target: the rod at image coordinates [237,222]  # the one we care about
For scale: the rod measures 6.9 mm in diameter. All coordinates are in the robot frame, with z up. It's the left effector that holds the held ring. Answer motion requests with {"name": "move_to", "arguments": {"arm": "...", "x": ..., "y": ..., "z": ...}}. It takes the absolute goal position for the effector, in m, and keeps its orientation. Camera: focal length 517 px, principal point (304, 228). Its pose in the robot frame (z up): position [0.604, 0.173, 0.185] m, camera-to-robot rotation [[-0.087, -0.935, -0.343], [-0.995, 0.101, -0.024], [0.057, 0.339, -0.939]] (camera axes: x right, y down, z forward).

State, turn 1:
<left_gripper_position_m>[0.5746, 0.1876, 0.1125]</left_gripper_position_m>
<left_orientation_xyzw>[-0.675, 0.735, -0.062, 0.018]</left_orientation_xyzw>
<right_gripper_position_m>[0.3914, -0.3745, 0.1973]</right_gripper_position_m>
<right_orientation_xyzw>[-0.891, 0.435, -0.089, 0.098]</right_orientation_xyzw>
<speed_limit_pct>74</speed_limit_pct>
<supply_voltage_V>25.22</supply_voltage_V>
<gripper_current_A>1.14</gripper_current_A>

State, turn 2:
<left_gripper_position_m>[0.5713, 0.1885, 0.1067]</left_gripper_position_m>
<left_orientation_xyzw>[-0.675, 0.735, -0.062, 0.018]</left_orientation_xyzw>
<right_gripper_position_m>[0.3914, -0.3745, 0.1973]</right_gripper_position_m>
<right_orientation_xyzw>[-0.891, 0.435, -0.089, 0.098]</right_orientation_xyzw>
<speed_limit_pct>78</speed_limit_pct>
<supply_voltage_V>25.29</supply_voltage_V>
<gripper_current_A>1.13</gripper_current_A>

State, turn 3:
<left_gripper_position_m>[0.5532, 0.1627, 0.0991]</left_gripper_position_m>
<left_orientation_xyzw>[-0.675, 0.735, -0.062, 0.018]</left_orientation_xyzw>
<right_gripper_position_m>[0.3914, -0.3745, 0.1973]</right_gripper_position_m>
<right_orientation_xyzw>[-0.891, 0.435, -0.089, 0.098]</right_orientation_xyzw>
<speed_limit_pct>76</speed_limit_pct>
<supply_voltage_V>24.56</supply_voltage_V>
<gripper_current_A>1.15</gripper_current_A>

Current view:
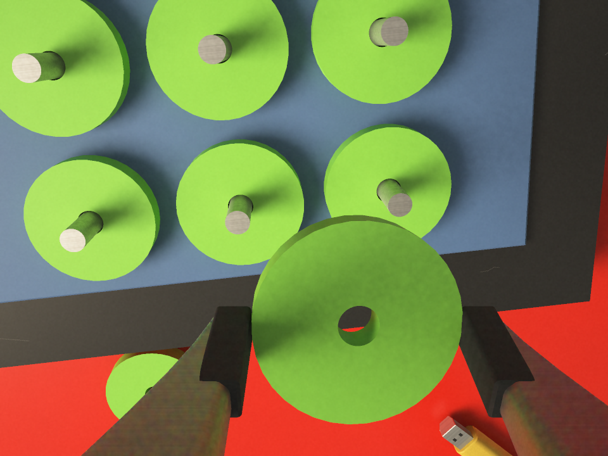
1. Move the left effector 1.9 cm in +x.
{"name": "move_to", "arguments": {"arm": "left", "x": 0.5722, "y": 0.1627, "z": 0.0991}}
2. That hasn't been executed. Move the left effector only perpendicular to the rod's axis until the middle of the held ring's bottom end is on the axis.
{"name": "move_to", "arguments": {"arm": "left", "x": 0.5578, "y": 0.1875, "z": 0.0991}}
